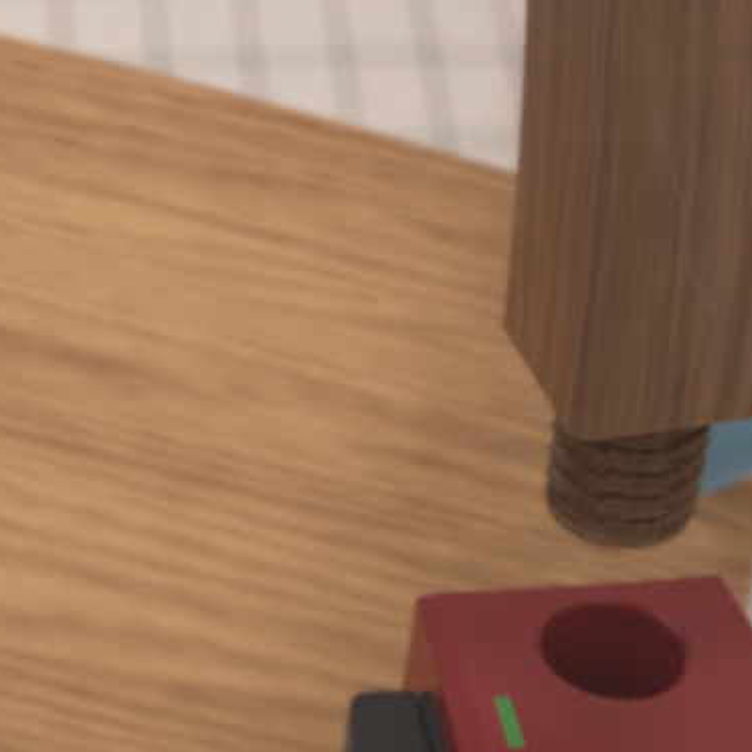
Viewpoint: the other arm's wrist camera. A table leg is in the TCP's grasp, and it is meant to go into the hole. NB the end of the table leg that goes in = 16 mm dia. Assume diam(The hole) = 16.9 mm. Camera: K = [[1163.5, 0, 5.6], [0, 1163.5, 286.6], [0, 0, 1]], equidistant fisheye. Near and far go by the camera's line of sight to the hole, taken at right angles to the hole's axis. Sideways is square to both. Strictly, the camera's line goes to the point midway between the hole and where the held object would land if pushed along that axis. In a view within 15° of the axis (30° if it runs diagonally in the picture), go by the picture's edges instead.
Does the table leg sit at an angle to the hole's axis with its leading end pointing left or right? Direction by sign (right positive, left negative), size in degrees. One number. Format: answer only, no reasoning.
1

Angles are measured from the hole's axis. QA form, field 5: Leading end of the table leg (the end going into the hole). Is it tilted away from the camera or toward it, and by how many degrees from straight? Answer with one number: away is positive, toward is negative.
5°

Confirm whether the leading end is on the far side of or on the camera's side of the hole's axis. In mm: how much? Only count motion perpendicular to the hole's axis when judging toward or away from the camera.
Camera's side, 2.7 mm

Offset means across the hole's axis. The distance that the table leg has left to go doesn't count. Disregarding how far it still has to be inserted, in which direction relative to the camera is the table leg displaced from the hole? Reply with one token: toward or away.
toward

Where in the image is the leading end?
(618, 503)

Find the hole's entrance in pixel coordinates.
(614, 645)

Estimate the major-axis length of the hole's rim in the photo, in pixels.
149 px

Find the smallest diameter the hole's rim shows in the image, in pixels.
94 px

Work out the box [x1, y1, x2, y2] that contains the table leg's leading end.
[548, 461, 687, 549]

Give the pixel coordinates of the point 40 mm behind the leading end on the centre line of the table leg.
(666, 107)

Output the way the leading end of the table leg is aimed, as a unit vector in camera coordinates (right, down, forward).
[0.13, 0.90, 0.42]

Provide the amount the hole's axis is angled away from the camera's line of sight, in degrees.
53°

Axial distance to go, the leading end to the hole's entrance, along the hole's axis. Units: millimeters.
19.0 mm

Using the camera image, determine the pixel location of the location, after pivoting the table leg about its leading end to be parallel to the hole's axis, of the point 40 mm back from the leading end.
(678, 97)

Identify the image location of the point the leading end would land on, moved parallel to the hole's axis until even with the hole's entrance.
(582, 653)

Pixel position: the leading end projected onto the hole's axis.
(651, 495)
